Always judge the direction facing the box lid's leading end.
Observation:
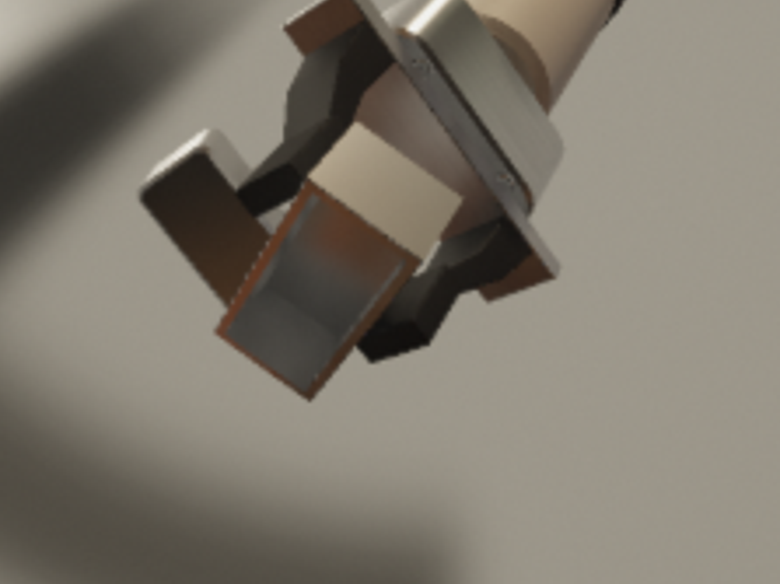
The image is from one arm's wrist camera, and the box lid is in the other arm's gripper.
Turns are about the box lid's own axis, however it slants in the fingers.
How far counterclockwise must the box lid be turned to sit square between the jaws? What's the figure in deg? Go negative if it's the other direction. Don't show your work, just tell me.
-23
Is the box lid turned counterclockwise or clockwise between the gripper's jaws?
Counterclockwise
